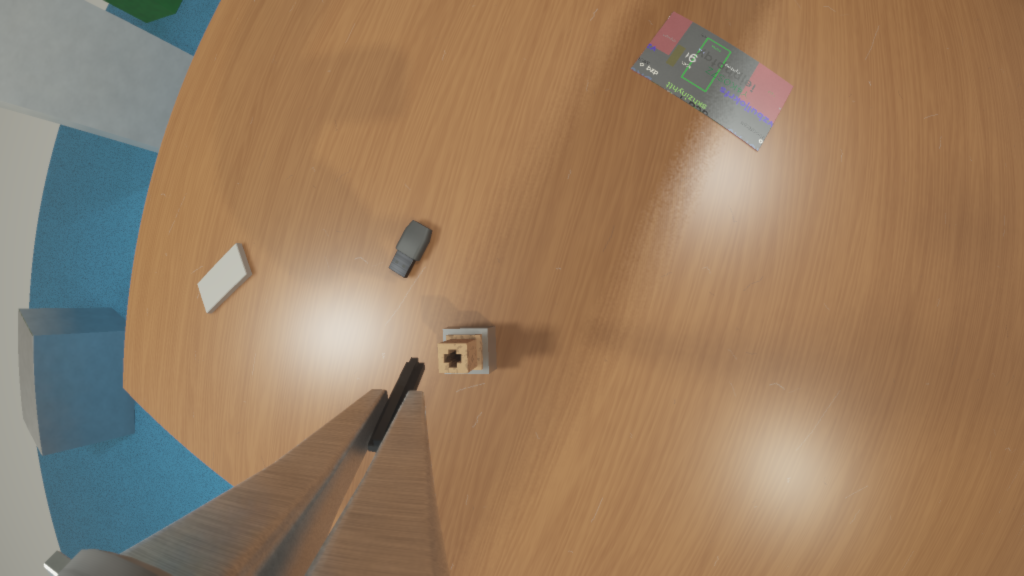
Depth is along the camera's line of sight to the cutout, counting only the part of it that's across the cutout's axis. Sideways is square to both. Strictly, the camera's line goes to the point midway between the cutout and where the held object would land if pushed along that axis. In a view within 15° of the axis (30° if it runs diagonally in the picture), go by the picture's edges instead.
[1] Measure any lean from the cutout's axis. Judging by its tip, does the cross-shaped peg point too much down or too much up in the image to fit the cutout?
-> up
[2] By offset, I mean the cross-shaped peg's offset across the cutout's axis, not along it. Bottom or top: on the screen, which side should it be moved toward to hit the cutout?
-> bottom
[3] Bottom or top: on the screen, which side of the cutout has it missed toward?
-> top
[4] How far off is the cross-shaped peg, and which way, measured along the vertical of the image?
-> 4.1 mm toward the top
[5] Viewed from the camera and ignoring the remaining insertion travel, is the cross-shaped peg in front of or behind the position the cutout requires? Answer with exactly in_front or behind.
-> behind
